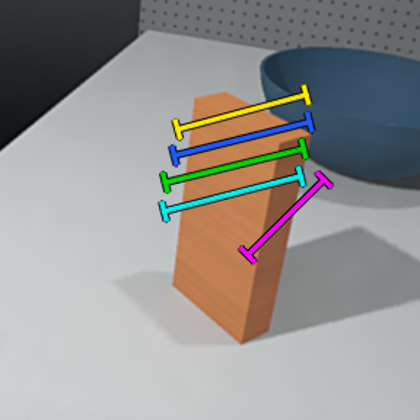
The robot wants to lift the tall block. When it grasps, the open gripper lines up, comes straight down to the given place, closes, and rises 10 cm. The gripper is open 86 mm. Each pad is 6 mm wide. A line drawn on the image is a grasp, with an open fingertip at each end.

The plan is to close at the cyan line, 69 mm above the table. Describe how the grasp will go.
It's held firmly, and lifts cleanly.
